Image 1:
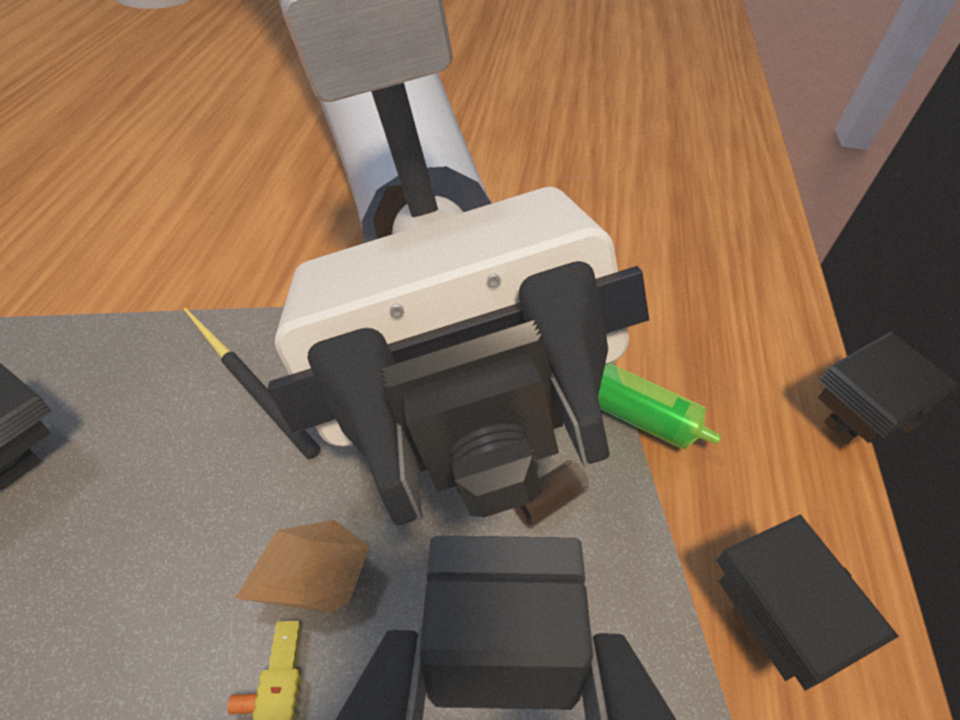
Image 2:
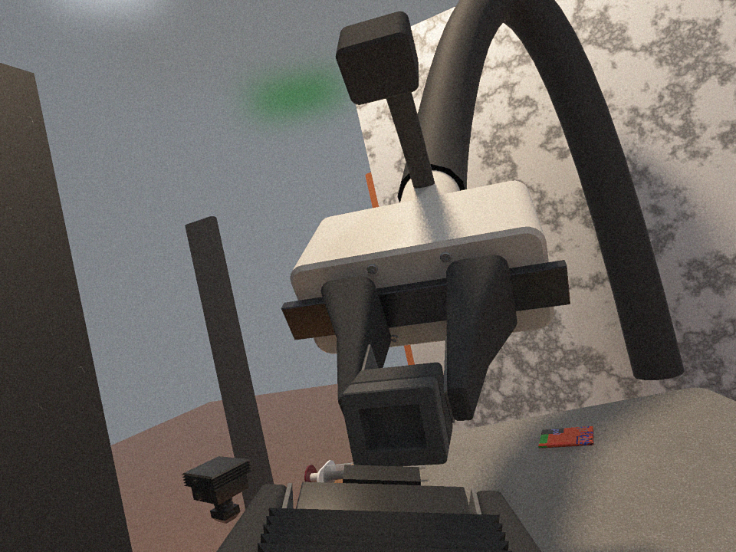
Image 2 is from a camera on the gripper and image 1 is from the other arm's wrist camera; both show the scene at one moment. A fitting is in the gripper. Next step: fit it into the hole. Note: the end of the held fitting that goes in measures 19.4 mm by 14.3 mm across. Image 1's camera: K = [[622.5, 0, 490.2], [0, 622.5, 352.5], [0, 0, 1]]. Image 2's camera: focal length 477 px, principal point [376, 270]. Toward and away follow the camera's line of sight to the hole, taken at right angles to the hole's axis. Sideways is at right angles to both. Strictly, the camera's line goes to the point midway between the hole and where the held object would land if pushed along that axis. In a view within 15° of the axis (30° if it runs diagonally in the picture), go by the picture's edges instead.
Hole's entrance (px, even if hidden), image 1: [504, 566]
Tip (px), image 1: [503, 499]
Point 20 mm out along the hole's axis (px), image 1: [504, 487]
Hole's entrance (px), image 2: [392, 428]
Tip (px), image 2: [380, 480]
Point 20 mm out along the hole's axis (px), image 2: [377, 462]
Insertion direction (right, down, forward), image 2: [0.24, -0.14, 0.96]
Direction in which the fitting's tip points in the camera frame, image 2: [0.01, -0.21, 0.98]
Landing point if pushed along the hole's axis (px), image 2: [395, 443]
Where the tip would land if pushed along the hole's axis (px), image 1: [504, 578]

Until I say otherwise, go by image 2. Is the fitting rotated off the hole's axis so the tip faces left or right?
Left

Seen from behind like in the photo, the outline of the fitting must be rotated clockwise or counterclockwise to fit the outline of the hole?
counterclockwise

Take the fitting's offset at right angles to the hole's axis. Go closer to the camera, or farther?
Closer.

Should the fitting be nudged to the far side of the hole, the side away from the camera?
No
